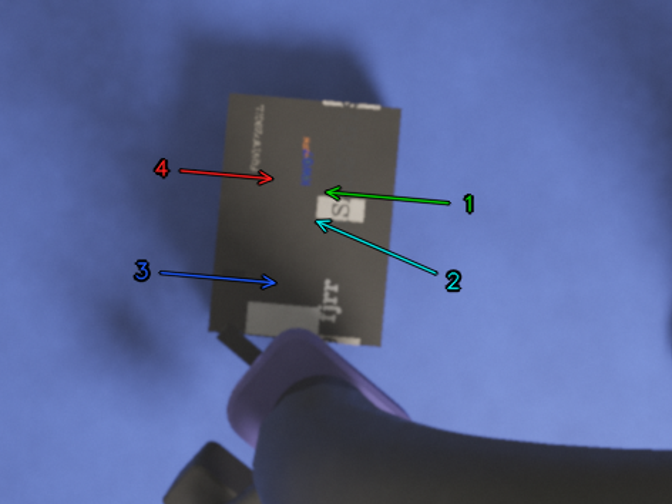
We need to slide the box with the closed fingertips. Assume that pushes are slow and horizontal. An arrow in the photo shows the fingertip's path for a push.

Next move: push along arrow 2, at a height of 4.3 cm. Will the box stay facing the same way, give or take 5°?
Yes.
